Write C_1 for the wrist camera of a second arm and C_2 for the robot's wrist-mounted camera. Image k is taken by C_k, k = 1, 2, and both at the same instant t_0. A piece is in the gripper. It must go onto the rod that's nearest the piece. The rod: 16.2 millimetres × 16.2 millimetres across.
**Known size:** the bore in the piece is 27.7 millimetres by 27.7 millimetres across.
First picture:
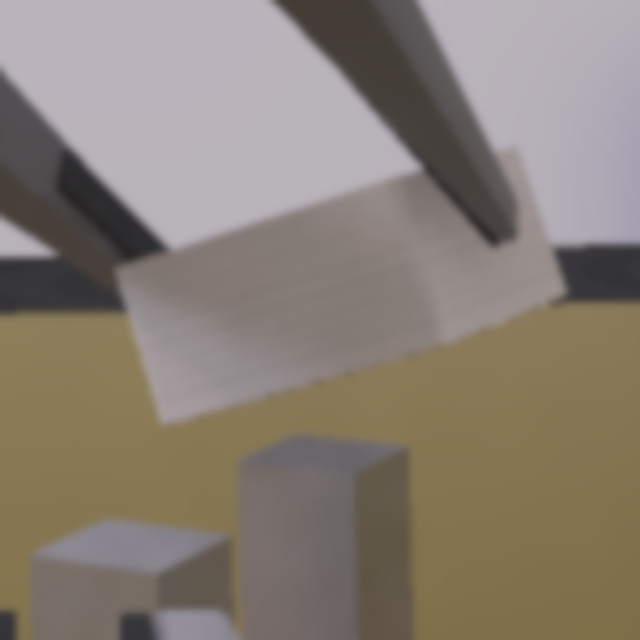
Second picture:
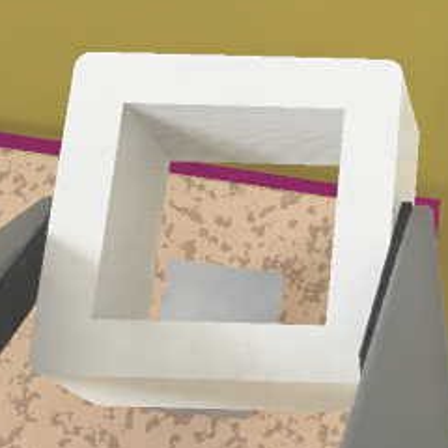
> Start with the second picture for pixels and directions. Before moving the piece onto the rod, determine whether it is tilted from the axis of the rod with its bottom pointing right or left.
right

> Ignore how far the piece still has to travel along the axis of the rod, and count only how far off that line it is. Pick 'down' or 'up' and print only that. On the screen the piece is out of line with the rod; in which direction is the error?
up

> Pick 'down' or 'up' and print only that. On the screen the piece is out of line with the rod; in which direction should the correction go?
down

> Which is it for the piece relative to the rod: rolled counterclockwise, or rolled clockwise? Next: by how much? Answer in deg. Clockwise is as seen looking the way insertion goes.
1° counterclockwise

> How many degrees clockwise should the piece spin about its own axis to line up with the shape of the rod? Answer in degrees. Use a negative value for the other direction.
+1

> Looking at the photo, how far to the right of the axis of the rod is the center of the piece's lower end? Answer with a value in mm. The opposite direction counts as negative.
+3.8

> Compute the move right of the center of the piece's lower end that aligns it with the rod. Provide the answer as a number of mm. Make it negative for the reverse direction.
-3.8
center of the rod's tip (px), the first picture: (323, 453)
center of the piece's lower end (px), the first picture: (369, 359)
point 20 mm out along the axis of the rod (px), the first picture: (319, 294)
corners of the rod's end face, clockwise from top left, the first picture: (236, 461), (295, 434), (409, 446), (353, 474)
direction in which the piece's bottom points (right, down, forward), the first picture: [0.30, 0.94, -0.14]
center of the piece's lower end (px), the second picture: (259, 259)
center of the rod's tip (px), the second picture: (219, 321)
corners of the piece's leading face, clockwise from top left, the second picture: (128, 114), (420, 122), (400, 414), (85, 405)
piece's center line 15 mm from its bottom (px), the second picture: (232, 224)
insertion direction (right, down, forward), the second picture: [-0.32, 0.28, 0.91]
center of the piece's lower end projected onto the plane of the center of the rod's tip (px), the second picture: (250, 277)
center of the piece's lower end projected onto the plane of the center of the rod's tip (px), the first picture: (372, 444)

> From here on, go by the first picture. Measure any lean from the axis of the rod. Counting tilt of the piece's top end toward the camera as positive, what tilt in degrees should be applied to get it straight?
9°

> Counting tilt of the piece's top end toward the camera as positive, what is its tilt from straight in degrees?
-9°
